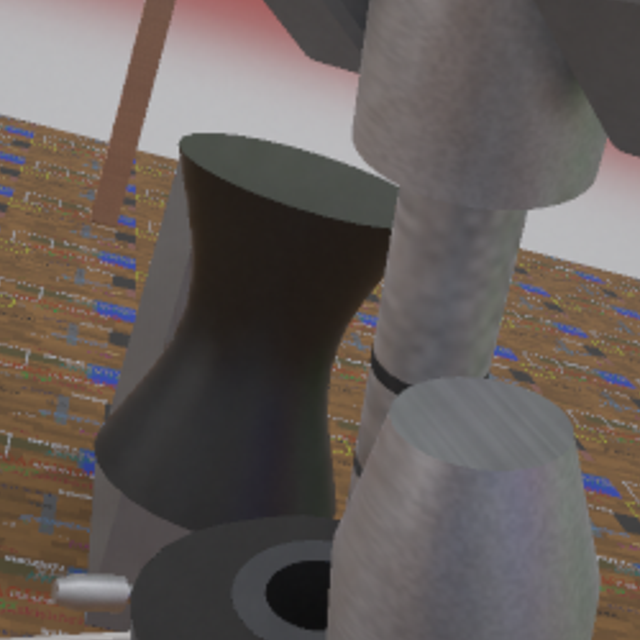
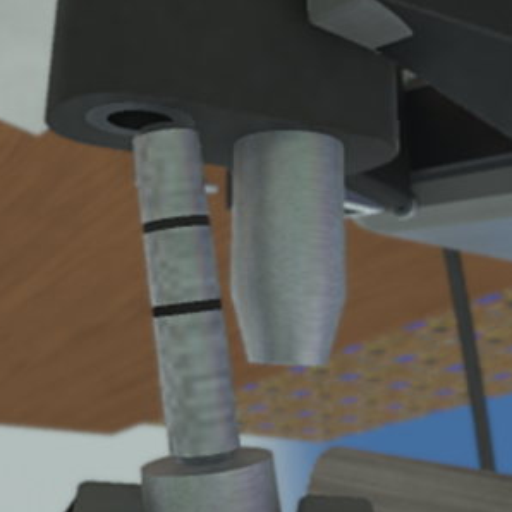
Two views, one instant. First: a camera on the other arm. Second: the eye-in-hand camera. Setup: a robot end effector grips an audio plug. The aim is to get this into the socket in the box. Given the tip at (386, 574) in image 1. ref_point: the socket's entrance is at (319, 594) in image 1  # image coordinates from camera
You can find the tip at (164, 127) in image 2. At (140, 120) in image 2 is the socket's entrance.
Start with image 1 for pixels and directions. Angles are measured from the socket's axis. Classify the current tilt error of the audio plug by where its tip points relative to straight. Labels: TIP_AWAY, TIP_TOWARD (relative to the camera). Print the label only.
TIP_AWAY

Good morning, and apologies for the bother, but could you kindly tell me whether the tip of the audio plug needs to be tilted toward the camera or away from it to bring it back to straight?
Toward

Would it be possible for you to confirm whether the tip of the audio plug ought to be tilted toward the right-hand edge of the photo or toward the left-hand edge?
It ought to be tilted toward the right-hand edge.

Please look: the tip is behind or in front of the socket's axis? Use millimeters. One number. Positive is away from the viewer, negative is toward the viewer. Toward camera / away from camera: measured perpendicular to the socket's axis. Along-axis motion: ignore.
+1
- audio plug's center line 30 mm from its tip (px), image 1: (473, 146)
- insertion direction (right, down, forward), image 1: [-0.03, 0.92, 0.40]
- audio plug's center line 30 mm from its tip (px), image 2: (206, 460)
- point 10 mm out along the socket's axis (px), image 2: (133, 218)
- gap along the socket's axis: 2 mm
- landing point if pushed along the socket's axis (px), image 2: (165, 111)
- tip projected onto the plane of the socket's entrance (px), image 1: (384, 595)
